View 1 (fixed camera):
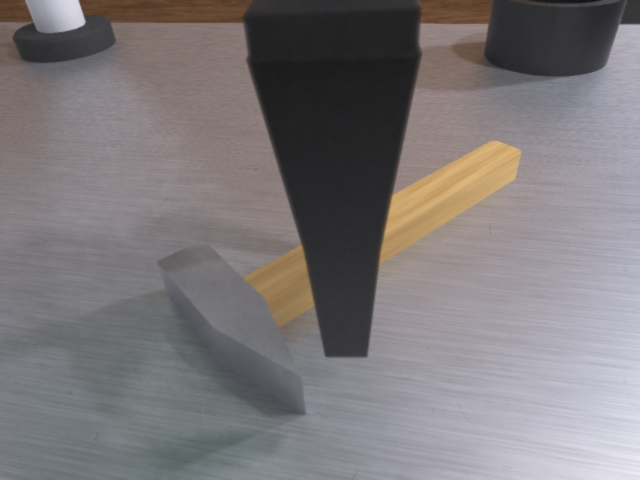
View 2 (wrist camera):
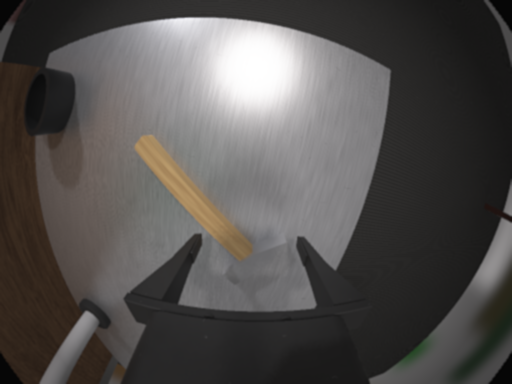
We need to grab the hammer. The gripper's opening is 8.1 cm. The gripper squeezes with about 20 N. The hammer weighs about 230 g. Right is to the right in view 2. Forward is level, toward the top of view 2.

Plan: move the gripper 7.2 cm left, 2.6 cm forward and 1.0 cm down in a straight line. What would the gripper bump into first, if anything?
Nothing
